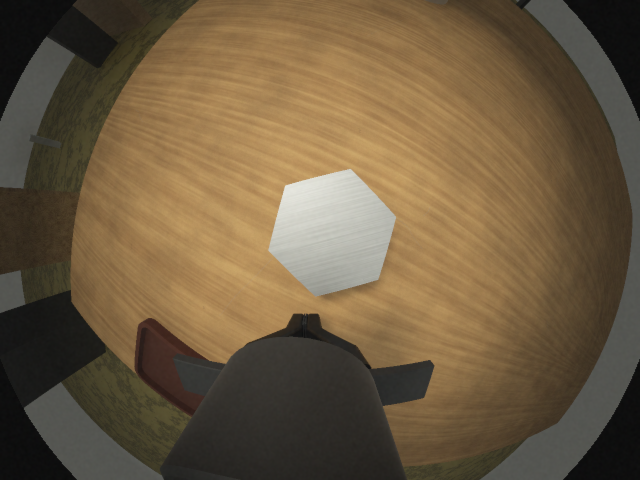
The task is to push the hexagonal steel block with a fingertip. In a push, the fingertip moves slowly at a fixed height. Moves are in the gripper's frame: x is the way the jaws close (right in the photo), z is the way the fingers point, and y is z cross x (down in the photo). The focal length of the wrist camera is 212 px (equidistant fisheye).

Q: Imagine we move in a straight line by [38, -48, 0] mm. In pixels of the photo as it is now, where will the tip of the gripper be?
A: [362, 261]

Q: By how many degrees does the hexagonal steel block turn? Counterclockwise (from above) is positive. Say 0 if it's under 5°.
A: 25

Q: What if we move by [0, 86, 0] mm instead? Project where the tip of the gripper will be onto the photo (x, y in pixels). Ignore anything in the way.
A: [309, 405]
